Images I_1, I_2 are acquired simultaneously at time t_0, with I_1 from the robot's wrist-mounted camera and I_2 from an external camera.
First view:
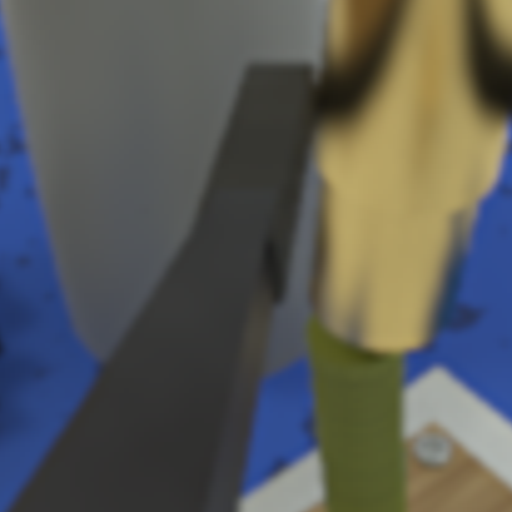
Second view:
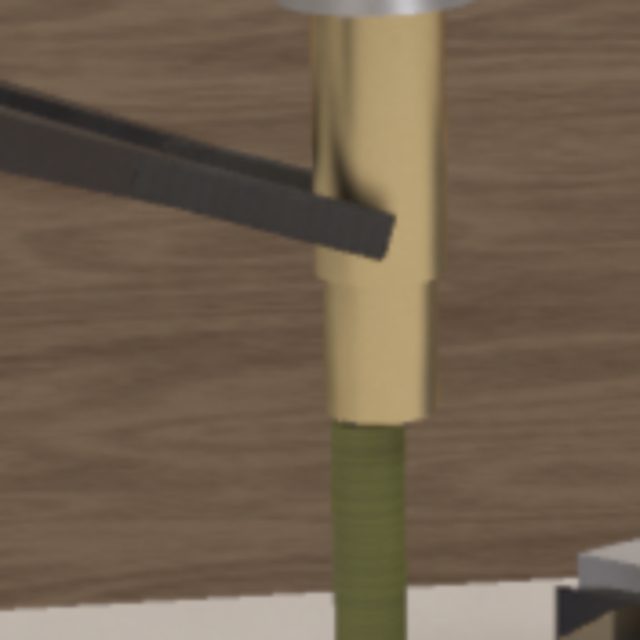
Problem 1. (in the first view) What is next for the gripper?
Swing the held piece's upper end 7.9 degrees left, pivoting on its lower end. Shift the held piece 3.8 mm left and 2.7 mm towards the camera. Then slide it straight on.
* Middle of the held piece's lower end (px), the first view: [382, 296]
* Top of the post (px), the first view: [354, 329]
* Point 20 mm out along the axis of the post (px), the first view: [347, 215]
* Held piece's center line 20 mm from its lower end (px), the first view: [401, 179]
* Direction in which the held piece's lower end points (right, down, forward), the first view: [-0.13, 0.81, 0.57]
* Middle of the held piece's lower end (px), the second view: [382, 408]
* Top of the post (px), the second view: [367, 422]
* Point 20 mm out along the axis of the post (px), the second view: [365, 306]
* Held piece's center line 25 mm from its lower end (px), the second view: [380, 264]
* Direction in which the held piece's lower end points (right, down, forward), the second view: [0.04, 0.94, 0.33]
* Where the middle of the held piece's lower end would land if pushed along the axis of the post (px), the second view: [382, 426]
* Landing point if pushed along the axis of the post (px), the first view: [383, 312]
